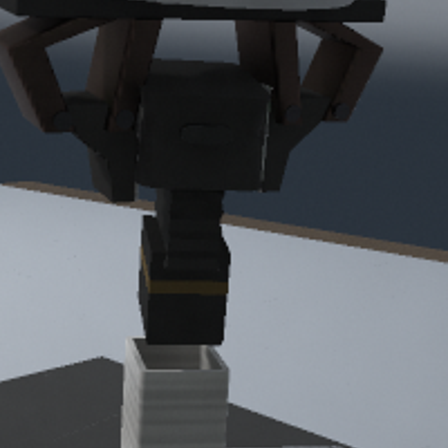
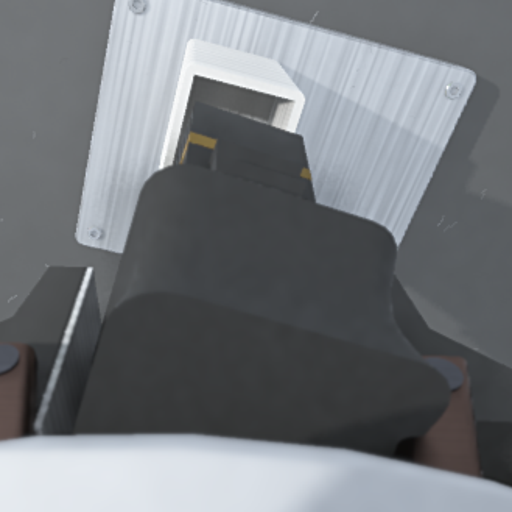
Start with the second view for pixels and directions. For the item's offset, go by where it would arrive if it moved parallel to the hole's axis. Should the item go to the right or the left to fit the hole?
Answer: It should go to the right.
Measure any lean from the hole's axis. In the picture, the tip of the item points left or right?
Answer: right
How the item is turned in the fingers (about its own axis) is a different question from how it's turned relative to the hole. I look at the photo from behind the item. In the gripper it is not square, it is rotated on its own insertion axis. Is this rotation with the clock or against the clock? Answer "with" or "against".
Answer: with
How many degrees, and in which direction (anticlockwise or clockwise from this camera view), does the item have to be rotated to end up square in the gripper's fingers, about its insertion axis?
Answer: 18.4°, anticlockwise
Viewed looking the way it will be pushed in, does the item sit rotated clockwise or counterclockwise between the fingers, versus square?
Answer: clockwise
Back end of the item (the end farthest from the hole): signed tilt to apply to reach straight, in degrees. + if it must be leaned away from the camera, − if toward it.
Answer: -7.9°
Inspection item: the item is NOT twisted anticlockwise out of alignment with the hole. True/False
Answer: True
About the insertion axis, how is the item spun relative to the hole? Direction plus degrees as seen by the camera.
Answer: CW 3.3°
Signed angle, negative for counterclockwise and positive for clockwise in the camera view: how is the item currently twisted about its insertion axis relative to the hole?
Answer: 3.3°
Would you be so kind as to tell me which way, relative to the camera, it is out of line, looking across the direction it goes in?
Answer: Away from the camera
